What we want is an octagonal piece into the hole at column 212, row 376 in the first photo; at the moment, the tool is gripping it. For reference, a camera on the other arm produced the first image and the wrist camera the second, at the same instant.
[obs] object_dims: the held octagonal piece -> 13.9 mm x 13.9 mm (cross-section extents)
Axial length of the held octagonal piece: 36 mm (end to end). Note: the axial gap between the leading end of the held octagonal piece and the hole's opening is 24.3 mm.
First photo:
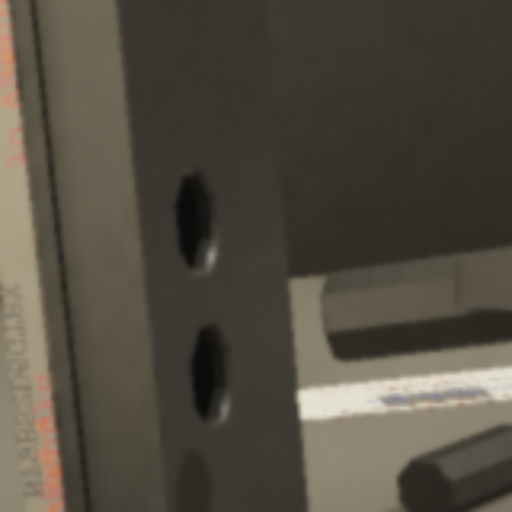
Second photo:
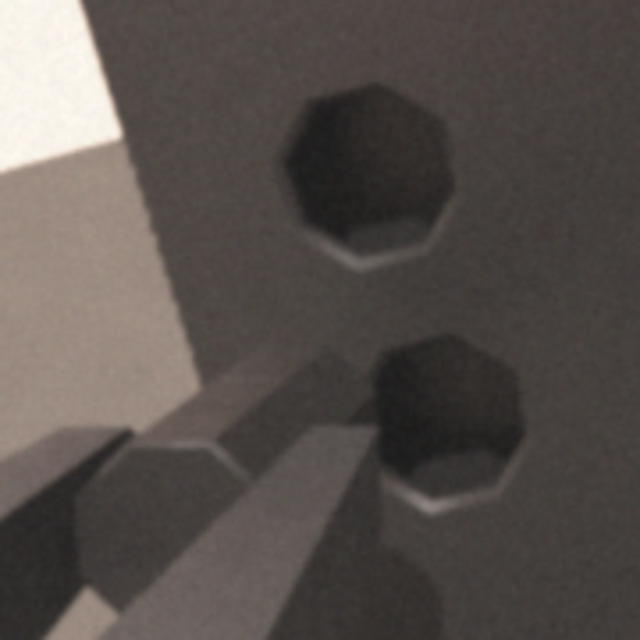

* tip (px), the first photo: (335, 318)
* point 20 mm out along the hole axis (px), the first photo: (324, 372)
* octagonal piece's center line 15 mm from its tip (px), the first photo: (427, 306)
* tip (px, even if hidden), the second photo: (300, 421)
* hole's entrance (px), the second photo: (440, 424)
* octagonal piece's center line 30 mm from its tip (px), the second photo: (199, 513)
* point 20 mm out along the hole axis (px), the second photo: (400, 492)
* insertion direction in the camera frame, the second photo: [0.00, -0.19, 0.98]
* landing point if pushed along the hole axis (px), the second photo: (361, 347)
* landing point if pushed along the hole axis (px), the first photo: (194, 324)
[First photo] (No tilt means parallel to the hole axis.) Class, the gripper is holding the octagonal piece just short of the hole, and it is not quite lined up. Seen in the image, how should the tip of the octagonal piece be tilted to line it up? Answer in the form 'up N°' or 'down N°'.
up 5°
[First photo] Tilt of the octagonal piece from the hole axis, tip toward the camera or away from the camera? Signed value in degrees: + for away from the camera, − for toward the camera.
-1
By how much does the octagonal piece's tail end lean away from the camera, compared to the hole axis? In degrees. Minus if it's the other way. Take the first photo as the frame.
1
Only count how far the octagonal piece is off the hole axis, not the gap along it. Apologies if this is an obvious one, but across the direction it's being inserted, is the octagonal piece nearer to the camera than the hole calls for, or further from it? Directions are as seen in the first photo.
nearer
